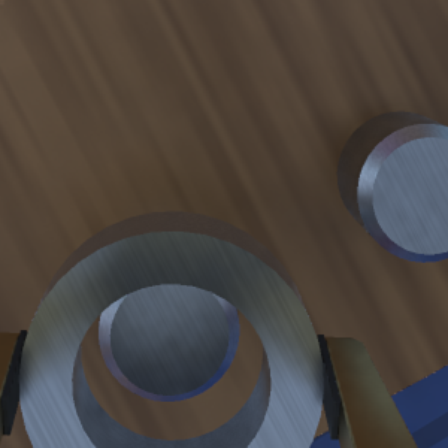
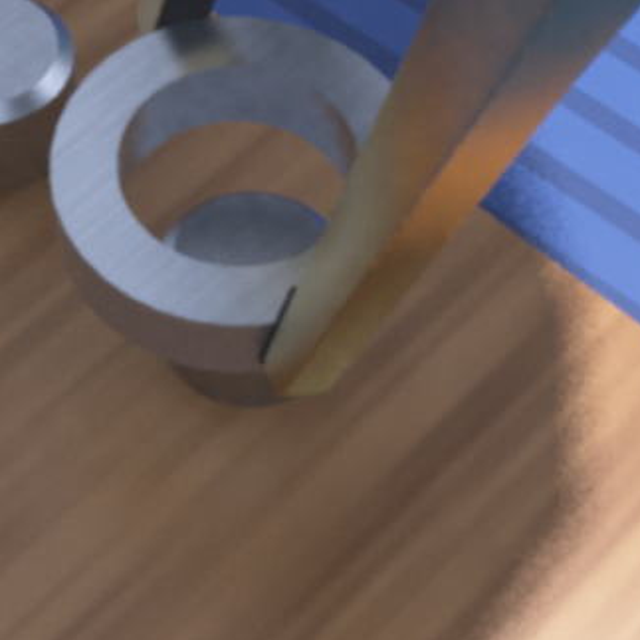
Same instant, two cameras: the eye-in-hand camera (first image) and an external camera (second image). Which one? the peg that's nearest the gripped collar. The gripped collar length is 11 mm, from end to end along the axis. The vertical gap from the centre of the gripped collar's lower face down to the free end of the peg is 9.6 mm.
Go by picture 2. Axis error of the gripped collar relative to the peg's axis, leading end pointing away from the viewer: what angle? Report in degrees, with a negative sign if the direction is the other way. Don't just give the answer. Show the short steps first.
If it were straight, the gripped collar would be seen about 36° from end-on
It's seen about 34° from end-on
Its back end leans 36 - 34 = 2° toward the viewer, so its leading end points away from the viewer
Final answer: 2
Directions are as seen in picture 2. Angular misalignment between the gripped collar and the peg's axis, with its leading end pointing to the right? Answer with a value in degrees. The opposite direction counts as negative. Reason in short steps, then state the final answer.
Leading end at (237, 216)
10 mm back along its center line: (238, 168)
If it were straight, that would be at (237, 165)
The difference has a component of 1.4 px to the right
At about 8.61 px/mm, that's 1.4 / 8.61 = 0.2 mm
Its back end leans asin(0.2 / 10) = 1° that way, so its leading end points to the left
Final answer: -1
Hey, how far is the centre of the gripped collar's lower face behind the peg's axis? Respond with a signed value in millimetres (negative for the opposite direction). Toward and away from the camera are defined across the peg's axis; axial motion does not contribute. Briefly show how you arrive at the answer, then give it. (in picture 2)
Picture 2: leading end at (237, 216), peg at (252, 257)
Picture 1: leading end at (172, 349), peg at (169, 336)
Let g be the gap along the axis, d the offset away from picture 2's camera, and s the offset to the right in picture 2
s ≈ -1.8 mm
In picture 2 it looks 5.0 mm out along the axis: 0.57 g + 0.82 d + 0.01 s = 5.0
In picture 1 it looks 0.1 mm across the axis (right is positive): 0.91 d - 0.42 s = 0.1
Solving: g = 9.8 mm, d = -0.7 mm
Final answer: -0.7
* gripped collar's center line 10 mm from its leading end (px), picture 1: (171, 379)
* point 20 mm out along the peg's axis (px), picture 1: (175, 394)
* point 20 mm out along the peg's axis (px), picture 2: (253, 158)
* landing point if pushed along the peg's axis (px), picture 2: (237, 261)
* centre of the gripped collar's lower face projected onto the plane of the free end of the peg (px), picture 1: (169, 325)
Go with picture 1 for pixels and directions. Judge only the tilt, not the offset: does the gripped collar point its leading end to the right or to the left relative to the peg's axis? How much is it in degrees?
right, 3°
